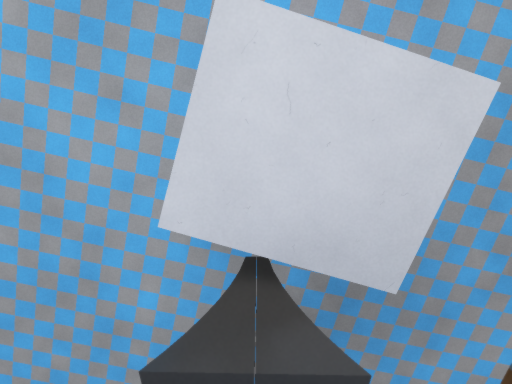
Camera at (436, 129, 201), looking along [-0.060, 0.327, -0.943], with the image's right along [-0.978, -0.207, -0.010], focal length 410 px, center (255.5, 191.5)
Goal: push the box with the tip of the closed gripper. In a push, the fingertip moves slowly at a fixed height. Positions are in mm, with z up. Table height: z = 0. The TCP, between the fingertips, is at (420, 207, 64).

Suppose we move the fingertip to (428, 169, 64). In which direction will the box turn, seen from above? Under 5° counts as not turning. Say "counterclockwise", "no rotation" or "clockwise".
clockwise

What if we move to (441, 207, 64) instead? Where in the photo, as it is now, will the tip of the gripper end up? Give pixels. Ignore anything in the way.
(203, 257)

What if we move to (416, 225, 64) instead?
(258, 309)

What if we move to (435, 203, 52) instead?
(224, 236)
